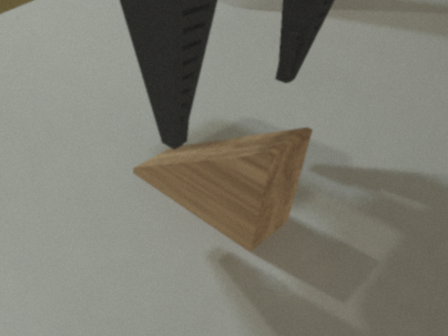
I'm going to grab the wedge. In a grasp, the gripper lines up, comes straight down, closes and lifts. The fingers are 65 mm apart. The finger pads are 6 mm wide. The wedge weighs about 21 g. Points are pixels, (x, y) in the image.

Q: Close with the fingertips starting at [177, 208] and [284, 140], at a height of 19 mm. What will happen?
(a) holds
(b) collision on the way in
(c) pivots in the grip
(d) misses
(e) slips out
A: a
